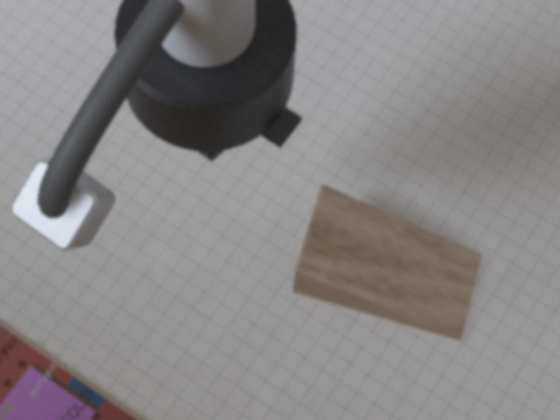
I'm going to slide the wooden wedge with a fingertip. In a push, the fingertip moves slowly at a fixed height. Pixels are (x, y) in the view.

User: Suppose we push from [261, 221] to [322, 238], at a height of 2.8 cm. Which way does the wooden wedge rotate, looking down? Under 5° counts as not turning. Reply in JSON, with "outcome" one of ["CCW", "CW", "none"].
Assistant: {"outcome": "none"}
